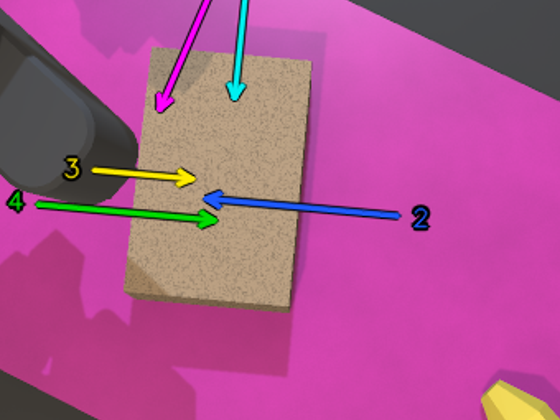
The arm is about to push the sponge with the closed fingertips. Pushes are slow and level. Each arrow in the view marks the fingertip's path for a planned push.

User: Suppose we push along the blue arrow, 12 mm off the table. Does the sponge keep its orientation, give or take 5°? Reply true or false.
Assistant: false
